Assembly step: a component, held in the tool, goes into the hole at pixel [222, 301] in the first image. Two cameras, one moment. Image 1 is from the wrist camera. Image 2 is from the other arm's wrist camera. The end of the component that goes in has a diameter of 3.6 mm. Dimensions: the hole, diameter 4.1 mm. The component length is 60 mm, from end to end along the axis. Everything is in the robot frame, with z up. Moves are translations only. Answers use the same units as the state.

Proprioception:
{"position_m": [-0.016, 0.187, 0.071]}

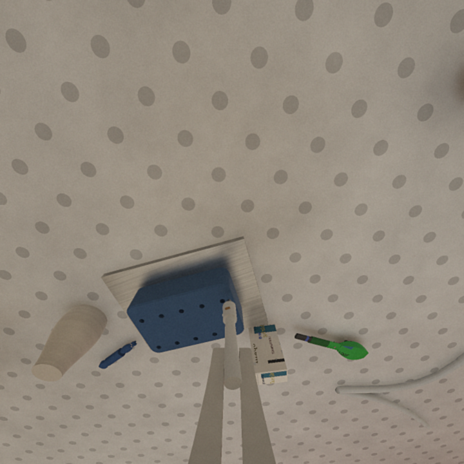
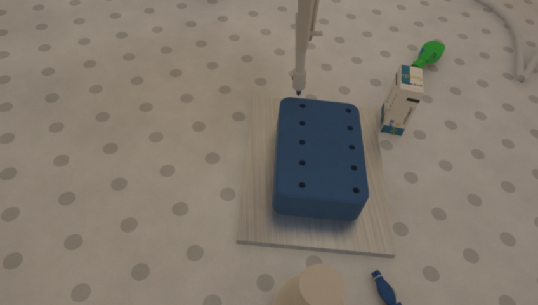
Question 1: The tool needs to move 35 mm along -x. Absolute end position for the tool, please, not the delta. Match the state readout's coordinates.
[-0.051, 0.187, 0.071]

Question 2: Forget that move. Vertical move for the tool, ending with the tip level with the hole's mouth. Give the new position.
[-0.016, 0.187, 0.067]
